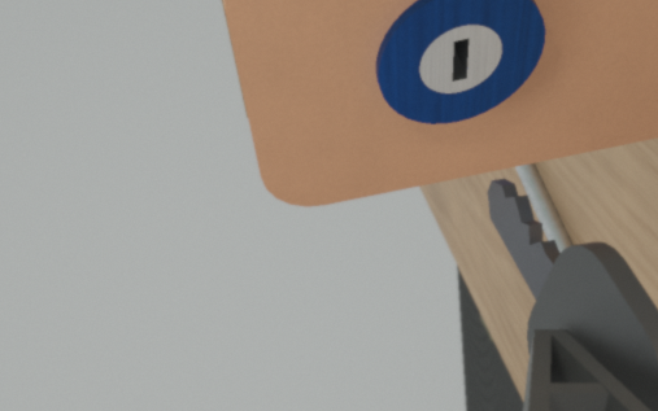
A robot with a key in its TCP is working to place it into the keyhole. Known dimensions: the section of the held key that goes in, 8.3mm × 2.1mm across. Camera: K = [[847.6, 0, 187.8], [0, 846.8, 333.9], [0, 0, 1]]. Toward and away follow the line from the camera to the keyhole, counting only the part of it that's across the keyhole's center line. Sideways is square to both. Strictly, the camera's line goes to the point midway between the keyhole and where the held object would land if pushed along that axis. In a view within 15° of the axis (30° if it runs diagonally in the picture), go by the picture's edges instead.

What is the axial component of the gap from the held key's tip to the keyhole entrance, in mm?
30.5

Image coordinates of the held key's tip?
(495, 185)

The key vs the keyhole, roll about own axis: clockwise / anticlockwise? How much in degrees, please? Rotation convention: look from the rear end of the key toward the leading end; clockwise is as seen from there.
11° clockwise

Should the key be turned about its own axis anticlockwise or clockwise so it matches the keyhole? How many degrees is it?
11° anticlockwise

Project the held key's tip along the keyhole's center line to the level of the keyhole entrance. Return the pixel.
(448, 63)

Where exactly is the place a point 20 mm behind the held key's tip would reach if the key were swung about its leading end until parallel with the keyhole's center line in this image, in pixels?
(534, 284)

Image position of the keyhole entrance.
(460, 60)

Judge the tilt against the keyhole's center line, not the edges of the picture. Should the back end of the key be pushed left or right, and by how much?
Left, 7°

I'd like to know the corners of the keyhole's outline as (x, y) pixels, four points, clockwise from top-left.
(453, 41), (469, 37), (466, 78), (452, 81)

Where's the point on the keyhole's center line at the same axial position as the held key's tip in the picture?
(509, 181)

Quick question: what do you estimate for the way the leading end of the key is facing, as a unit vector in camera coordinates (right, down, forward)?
[-0.18, -0.79, 0.59]
